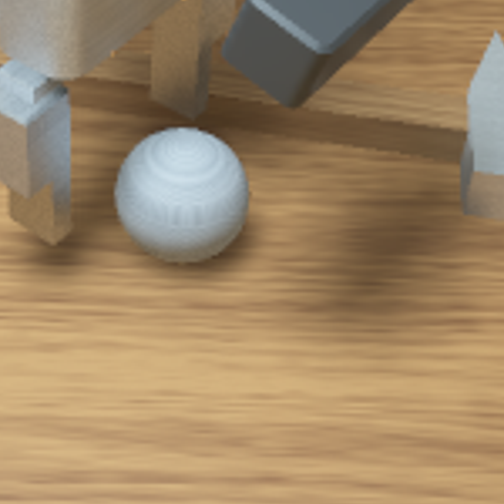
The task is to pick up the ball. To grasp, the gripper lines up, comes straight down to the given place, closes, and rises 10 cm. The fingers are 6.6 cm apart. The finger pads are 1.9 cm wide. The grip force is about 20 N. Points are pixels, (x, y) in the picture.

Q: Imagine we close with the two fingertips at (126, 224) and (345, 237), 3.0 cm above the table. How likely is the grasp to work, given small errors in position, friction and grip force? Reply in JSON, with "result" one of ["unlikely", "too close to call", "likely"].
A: {"result": "unlikely"}
